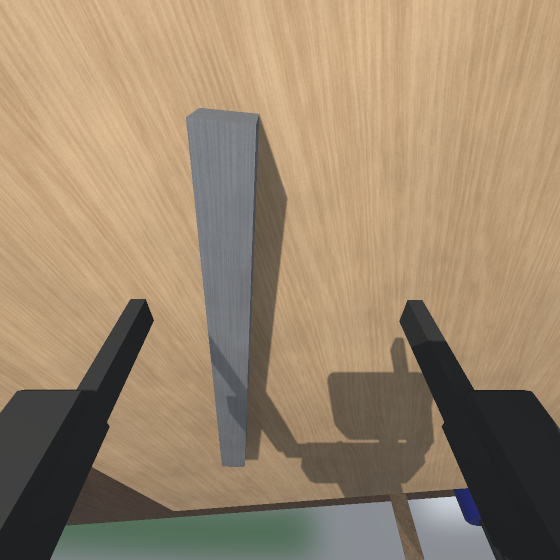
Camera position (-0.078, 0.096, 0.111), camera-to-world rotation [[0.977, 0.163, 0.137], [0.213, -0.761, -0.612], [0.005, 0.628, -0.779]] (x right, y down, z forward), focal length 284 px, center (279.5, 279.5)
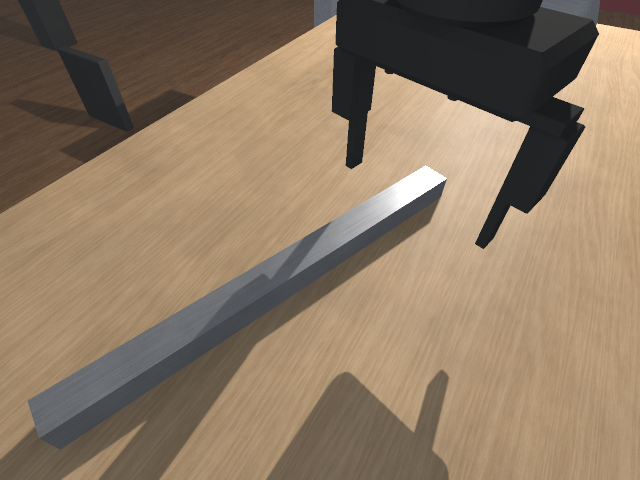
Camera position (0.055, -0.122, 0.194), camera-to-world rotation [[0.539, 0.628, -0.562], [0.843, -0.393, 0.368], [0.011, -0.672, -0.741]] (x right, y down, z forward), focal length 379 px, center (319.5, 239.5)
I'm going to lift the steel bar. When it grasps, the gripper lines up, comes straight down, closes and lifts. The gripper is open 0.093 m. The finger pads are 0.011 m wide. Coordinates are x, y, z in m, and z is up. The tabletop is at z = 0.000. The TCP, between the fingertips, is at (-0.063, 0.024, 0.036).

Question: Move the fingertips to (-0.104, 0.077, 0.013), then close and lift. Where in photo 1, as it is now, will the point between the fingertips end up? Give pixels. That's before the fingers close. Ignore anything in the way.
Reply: (180, 108)

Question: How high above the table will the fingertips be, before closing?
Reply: 0.013 m

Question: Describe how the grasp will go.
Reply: It swings in the fingers, since they grip too far from its center of mass.

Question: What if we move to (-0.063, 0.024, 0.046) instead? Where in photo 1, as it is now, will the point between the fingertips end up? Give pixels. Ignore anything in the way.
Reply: (278, 328)

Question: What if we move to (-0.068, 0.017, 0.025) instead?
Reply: (261, 298)

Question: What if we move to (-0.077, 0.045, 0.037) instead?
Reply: (248, 256)

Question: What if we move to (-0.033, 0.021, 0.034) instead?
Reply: (349, 321)
